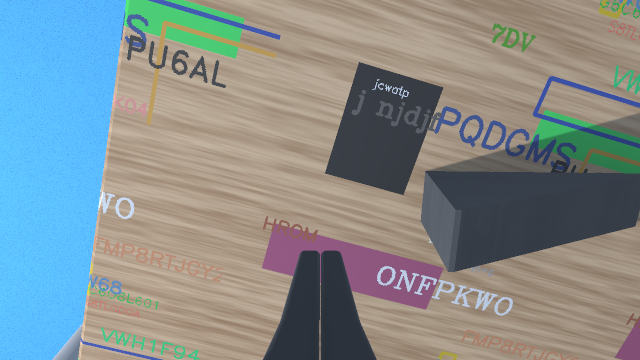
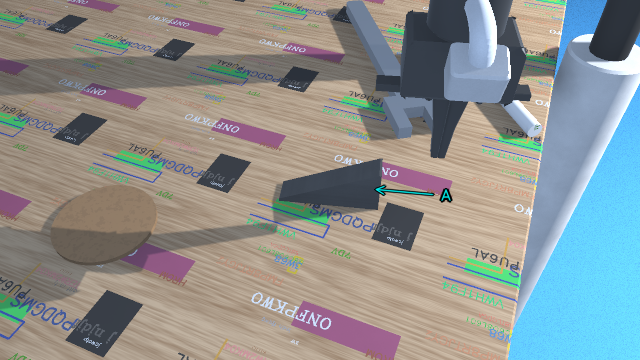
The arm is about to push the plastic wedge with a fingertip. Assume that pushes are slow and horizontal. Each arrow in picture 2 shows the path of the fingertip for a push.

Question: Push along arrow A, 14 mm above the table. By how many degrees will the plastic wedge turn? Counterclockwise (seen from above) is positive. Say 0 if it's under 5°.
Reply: 0

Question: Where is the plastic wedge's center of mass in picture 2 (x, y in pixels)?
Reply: [344, 186]
